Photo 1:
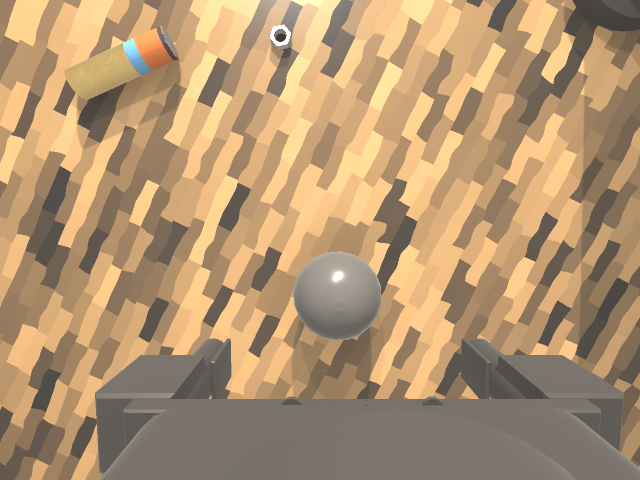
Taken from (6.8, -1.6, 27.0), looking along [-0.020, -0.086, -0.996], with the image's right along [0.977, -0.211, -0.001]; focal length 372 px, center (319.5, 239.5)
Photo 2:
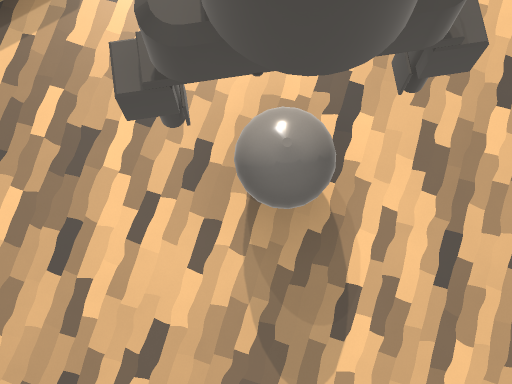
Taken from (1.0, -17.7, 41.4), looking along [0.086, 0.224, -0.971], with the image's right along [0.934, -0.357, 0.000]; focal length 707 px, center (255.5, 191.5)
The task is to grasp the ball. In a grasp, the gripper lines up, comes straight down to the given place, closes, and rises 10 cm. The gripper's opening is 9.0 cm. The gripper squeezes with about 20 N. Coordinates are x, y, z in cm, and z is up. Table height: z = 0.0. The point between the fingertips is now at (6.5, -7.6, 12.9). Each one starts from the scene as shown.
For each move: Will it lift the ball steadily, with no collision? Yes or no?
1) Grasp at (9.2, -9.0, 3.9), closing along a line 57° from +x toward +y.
No
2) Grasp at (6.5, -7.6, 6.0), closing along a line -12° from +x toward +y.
No
